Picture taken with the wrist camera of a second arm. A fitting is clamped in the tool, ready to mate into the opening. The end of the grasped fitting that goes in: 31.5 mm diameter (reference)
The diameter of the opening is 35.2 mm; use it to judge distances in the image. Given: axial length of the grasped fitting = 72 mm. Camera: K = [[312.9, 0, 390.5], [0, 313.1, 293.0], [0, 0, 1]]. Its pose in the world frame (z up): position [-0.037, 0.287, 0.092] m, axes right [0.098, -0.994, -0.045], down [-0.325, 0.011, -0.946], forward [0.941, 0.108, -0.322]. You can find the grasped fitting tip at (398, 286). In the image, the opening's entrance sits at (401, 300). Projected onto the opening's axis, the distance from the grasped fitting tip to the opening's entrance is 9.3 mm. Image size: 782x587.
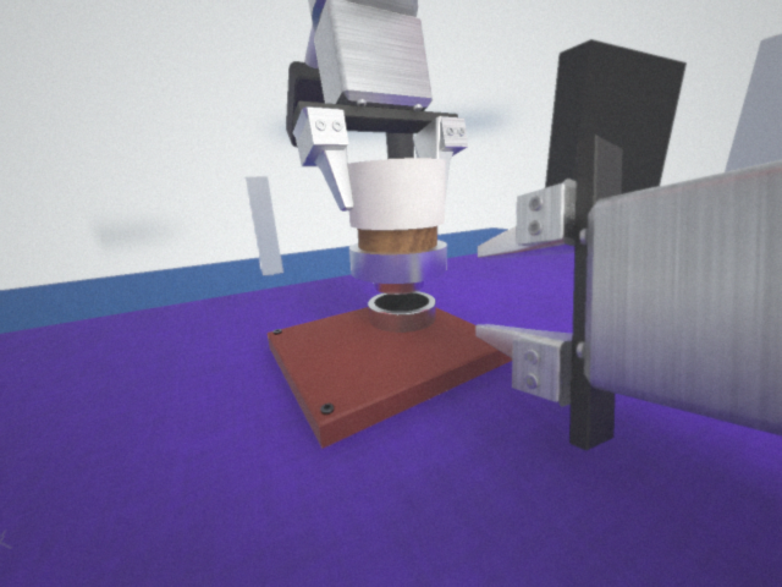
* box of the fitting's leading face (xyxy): [375, 280, 422, 294]
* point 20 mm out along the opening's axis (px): (400, 270)
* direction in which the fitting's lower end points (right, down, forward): [0.04, 0.95, 0.32]
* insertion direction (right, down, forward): [0.05, 0.95, 0.32]
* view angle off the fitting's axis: 73°
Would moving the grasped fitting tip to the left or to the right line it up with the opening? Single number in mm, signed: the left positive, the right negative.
-1.4
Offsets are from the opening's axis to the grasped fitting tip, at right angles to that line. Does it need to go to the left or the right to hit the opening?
right
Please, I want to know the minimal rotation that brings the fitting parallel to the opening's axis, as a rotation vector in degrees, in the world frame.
[0, 0, 0]
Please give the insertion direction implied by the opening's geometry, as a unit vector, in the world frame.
[0.00, 0.00, -1.00]
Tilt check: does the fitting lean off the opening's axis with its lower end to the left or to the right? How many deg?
left, 1°
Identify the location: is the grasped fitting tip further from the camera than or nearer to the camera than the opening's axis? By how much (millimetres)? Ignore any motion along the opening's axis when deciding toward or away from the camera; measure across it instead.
Can't tell exactly from this view: probably between 5.0 mm nearer and 5.0 mm further. I'd look again from closer, or from another side.
